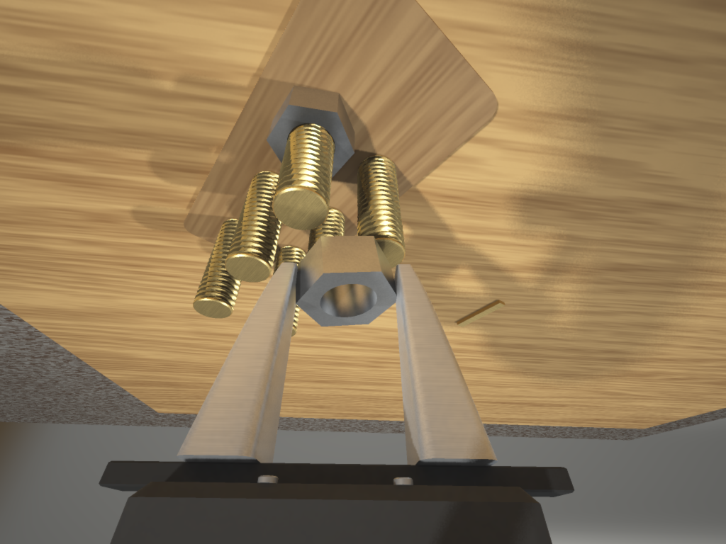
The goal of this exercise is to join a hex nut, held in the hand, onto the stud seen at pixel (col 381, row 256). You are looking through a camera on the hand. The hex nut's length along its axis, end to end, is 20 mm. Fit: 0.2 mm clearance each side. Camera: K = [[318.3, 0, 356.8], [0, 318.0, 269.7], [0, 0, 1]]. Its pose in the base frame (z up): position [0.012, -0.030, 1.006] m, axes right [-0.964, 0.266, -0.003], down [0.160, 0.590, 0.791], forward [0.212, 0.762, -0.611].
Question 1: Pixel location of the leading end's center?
[344, 265]
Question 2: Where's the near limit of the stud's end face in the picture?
[382, 241]
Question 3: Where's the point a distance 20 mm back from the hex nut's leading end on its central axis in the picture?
[348, 300]
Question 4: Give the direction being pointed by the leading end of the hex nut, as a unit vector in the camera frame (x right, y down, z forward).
[-0.12, -0.76, 0.64]
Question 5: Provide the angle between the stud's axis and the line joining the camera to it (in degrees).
50°
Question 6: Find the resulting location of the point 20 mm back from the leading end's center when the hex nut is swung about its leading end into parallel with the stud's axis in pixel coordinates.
[342, 302]
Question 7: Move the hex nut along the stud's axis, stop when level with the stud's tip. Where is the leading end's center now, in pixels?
[344, 253]
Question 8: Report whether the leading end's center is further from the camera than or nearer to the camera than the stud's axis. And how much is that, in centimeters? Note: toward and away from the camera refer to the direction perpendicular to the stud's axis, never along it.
nearer, 0.2 cm
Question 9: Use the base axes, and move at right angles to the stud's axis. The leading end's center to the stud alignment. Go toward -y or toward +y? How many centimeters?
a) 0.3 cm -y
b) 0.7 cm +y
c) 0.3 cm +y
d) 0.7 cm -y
b
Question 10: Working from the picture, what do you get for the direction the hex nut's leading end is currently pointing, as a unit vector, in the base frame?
[0.13, 0.01, -0.99]
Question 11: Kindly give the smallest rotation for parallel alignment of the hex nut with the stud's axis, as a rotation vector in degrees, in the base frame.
[-1, 8, 0]
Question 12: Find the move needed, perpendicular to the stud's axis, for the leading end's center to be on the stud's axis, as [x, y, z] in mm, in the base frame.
[-16.6, 6.5, 0.0]
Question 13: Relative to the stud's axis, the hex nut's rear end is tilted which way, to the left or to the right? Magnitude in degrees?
right, 7°
